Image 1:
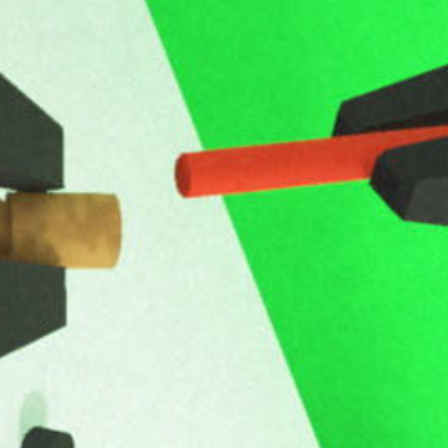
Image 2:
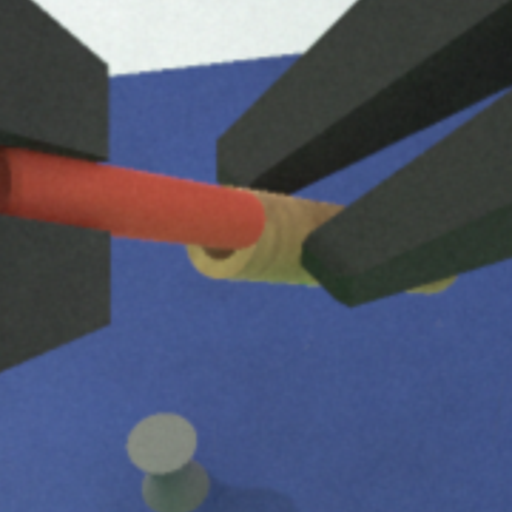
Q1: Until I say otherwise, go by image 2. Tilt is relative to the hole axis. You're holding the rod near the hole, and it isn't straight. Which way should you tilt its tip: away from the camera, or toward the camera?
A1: toward
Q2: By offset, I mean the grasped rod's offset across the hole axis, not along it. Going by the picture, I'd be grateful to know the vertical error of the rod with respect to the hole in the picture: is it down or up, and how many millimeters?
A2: Up, 1 mm
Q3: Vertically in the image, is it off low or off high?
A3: High
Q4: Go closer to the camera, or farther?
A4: Farther.
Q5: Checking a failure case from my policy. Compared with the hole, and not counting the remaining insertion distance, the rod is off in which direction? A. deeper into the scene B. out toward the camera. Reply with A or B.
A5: B
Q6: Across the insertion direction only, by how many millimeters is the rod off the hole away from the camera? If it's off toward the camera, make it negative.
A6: -8 mm
